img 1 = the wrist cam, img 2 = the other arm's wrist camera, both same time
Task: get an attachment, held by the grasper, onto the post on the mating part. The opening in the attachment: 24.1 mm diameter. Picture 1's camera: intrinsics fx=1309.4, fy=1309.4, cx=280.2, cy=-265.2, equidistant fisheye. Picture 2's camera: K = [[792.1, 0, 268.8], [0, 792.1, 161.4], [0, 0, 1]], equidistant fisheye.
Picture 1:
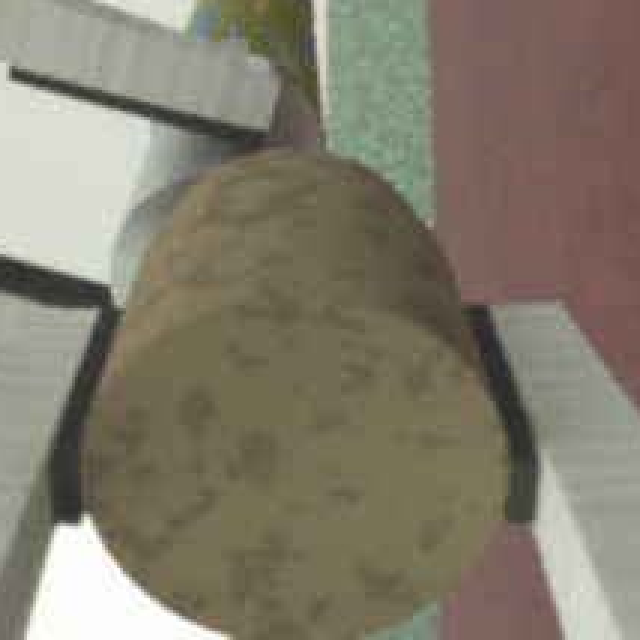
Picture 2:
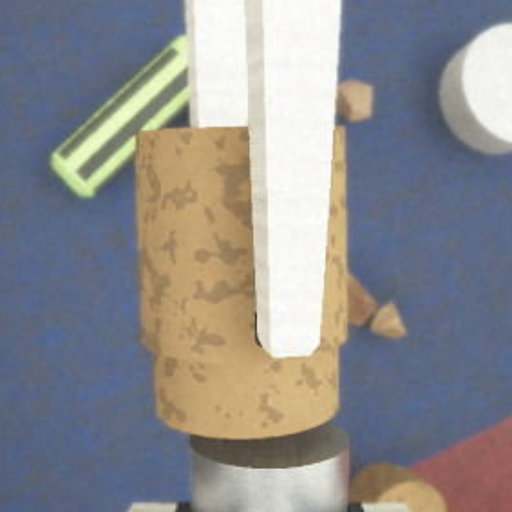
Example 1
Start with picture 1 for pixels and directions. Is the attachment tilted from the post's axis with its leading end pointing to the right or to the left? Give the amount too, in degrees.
0°
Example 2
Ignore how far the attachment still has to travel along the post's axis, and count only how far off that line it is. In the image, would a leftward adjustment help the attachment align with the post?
Yes
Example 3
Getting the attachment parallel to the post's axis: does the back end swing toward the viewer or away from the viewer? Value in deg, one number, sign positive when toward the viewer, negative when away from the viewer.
-1
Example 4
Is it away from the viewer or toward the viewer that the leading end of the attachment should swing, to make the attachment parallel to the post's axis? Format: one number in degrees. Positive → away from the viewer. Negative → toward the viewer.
-1
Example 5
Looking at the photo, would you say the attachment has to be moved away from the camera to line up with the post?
Yes
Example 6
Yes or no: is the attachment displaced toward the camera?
Yes
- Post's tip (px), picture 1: [220, 278]
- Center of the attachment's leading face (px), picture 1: [294, 275]
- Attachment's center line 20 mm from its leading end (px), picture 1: [294, 356]
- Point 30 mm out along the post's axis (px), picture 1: [202, 415]
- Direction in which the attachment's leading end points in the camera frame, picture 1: [0.01, 0.03, 1.00]
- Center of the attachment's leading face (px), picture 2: [247, 407]
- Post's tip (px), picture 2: [269, 438]
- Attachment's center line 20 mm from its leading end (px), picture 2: [243, 281]
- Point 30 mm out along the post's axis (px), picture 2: [269, 236]
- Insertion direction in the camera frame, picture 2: [0.00, 1.00, 0.01]
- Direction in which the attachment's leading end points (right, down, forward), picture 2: [0.02, 1.00, 0.02]
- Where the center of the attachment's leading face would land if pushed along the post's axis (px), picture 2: [247, 422]
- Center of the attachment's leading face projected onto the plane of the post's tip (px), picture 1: [294, 266]
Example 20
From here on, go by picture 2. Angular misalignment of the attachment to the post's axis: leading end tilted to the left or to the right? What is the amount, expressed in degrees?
Right, 1°
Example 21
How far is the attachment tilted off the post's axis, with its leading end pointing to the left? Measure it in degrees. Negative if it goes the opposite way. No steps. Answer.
-1
